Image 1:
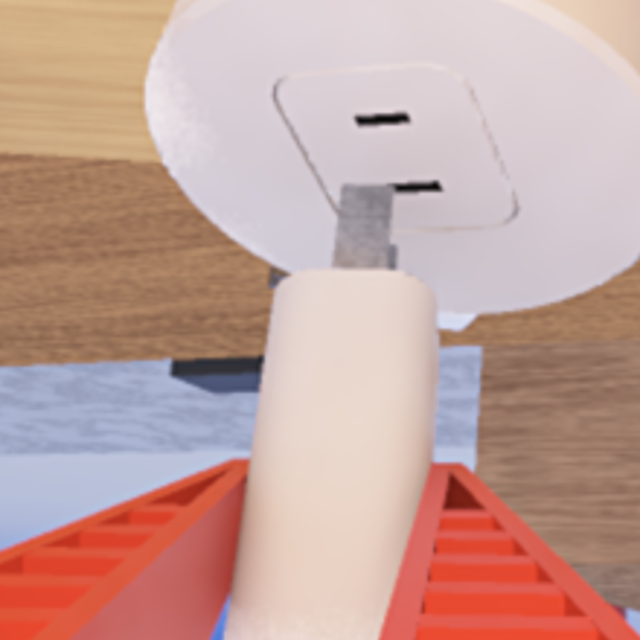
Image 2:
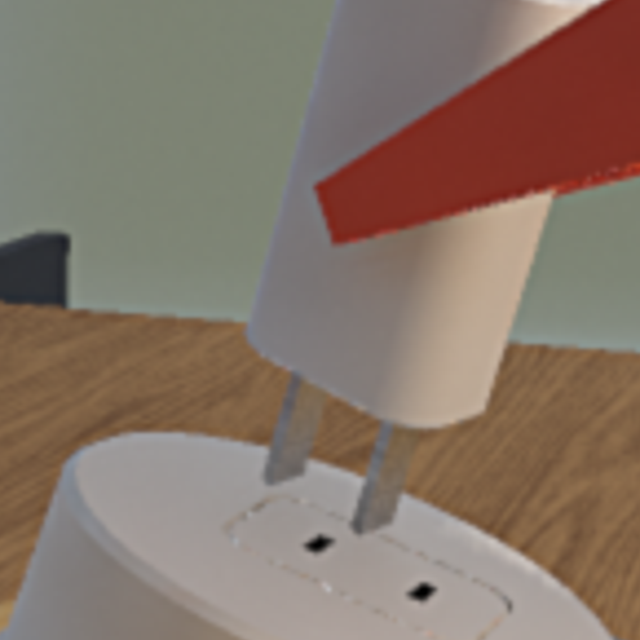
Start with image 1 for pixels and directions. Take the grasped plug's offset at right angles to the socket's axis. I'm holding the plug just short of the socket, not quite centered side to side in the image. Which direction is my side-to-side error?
Leftward.
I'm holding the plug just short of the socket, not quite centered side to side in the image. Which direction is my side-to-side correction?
Rightward.
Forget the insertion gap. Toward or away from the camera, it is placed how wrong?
Too far away from the camera
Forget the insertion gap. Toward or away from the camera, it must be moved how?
Toward the camera
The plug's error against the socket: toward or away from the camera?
Away
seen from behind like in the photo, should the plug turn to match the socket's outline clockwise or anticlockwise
anticlockwise
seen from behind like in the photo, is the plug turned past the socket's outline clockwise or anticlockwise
clockwise
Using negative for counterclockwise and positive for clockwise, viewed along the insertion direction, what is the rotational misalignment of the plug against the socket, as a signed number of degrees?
+16°
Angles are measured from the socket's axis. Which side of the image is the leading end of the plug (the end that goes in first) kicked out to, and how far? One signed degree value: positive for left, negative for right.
7°
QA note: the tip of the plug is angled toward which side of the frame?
Left
